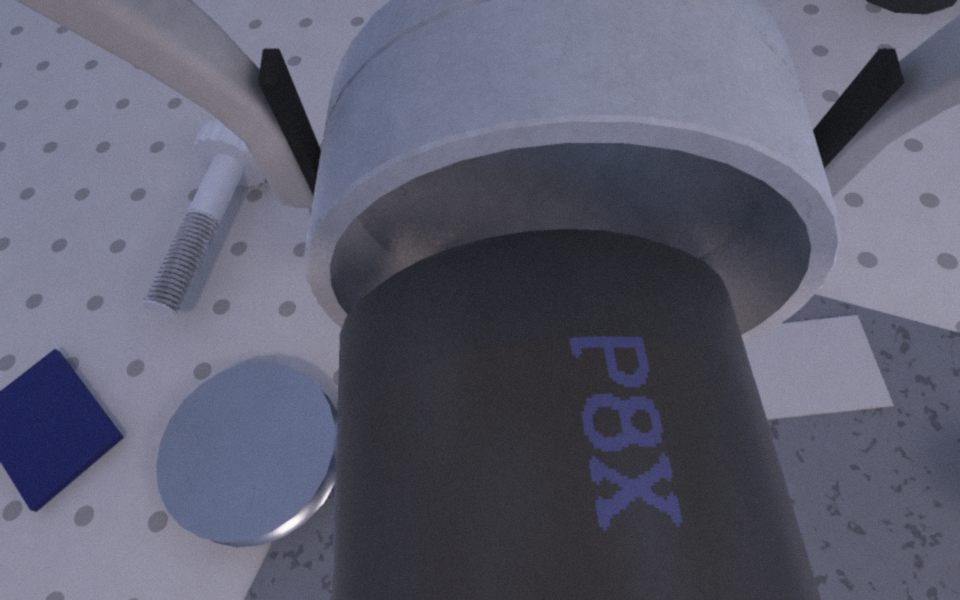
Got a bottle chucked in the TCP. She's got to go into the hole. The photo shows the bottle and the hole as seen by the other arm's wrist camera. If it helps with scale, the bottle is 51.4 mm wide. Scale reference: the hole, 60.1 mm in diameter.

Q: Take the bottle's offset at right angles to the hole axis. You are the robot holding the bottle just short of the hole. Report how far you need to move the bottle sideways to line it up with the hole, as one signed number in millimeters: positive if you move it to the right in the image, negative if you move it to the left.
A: +4 mm
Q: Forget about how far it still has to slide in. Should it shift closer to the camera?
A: Yes
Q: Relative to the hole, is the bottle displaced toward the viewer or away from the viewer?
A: Away from the viewer
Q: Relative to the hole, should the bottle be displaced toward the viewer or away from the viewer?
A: Toward the viewer
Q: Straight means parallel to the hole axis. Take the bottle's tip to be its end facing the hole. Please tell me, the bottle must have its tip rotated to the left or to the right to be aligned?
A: To the right.
